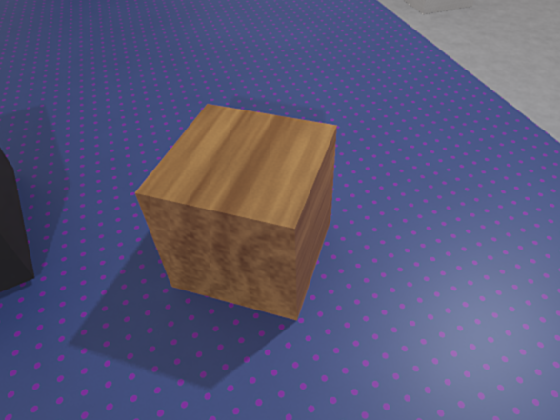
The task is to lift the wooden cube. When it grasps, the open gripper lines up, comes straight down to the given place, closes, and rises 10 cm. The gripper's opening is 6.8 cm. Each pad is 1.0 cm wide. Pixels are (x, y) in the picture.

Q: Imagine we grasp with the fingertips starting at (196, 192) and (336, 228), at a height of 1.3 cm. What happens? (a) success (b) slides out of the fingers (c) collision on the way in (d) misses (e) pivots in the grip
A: a
